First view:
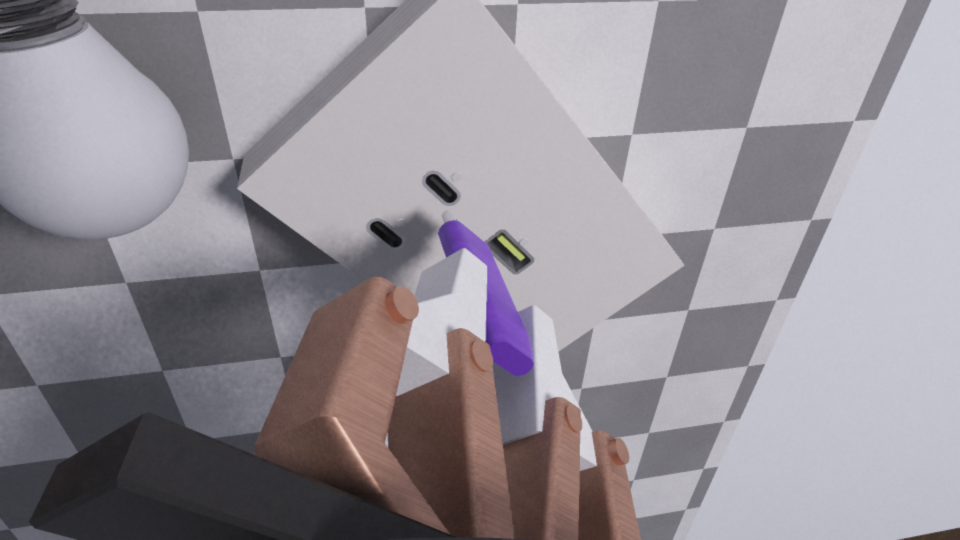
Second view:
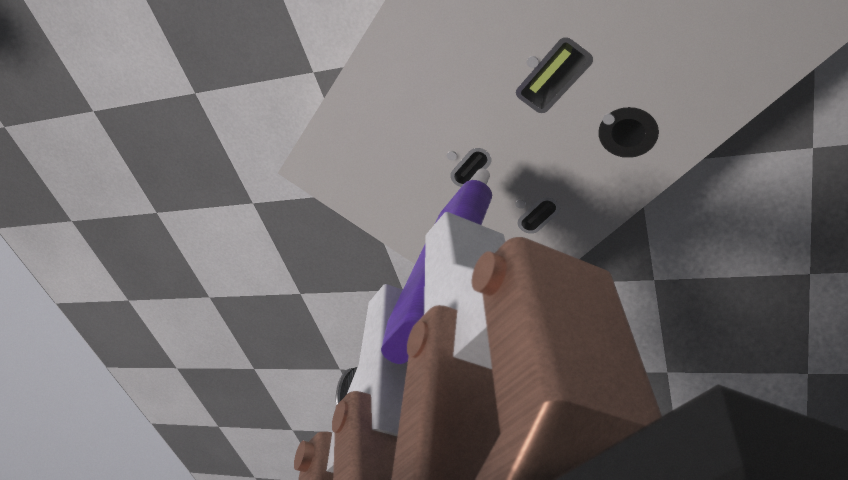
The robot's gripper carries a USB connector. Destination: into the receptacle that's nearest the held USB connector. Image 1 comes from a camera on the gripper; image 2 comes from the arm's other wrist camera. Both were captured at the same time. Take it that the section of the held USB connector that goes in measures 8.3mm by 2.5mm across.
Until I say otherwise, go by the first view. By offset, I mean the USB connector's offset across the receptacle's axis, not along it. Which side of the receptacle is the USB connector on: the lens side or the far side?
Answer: the far side
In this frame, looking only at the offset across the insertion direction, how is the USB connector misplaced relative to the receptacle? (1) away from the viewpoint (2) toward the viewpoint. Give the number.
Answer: 1
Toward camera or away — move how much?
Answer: 3.6 mm toward the camera.
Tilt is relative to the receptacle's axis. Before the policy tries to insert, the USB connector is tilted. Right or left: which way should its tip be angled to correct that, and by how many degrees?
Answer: Right, 3 degrees
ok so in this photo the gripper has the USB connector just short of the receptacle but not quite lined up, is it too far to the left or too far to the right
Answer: too far to the right
